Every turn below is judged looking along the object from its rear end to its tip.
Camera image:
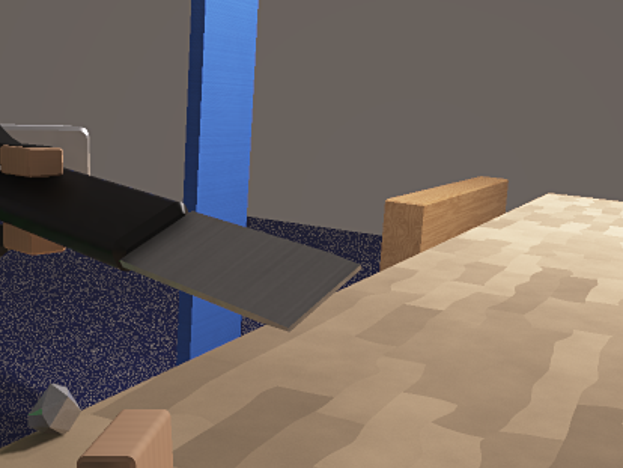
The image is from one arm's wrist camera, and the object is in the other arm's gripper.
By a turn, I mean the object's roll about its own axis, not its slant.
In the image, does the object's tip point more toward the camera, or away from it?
Toward
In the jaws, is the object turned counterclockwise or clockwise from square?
Clockwise
